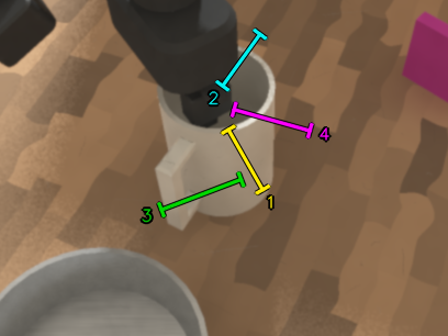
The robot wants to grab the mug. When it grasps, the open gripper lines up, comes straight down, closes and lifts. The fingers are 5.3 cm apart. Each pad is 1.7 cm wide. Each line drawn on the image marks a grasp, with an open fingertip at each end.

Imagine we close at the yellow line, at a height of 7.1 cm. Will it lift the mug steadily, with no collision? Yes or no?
Yes
